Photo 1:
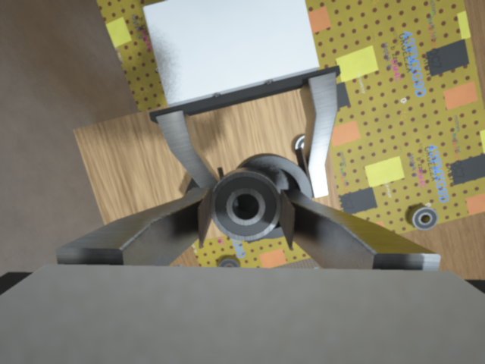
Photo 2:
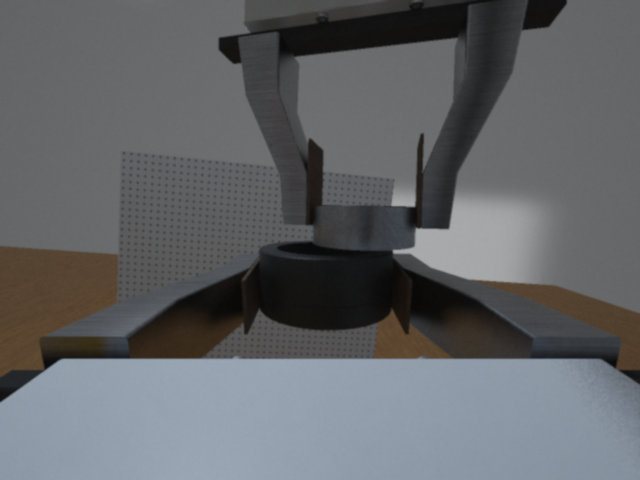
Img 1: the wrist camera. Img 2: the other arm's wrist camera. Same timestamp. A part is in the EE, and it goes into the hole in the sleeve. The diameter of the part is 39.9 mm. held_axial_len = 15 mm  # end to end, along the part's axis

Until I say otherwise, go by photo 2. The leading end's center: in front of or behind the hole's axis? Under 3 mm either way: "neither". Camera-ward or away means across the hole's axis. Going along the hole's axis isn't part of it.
neither
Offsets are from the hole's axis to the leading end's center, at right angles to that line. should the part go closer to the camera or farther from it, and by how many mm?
farther from the camera, 2 mm
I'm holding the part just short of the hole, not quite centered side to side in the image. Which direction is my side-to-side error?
Rightward.
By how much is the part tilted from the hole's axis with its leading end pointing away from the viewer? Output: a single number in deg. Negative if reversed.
0.0
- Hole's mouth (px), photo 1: (269, 198)
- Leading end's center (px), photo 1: (245, 199)
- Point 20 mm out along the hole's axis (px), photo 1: (273, 208)
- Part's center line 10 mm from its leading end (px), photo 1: (245, 204)
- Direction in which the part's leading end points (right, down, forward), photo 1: [0.00, -0.16, 0.99]
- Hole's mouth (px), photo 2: (326, 247)
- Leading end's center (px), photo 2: (362, 243)
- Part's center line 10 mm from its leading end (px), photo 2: (363, 218)
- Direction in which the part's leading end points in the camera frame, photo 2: [-0.01, 1.00, 0.08]
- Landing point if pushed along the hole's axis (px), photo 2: (362, 249)
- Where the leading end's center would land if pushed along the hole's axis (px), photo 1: (245, 198)
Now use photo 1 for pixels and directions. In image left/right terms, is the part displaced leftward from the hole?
Yes
